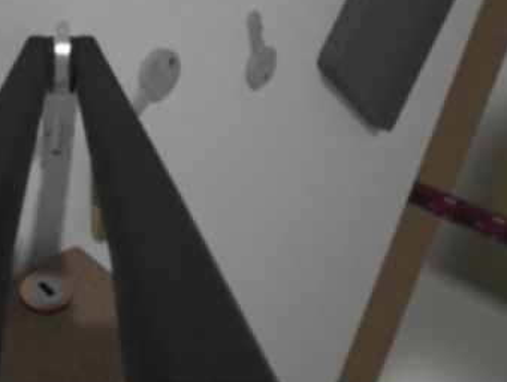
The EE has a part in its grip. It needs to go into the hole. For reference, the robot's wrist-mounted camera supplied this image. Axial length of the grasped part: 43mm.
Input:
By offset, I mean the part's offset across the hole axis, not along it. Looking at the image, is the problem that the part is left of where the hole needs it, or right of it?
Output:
It's right of it.

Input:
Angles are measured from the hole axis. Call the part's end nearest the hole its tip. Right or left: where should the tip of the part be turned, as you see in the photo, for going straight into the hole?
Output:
right

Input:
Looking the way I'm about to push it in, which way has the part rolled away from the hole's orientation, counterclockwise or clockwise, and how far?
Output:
Clockwise, 38°.

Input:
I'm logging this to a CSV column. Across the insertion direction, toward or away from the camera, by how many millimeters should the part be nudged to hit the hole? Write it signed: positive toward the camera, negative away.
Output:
3.2

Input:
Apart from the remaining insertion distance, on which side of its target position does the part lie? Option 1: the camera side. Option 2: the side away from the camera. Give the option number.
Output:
2
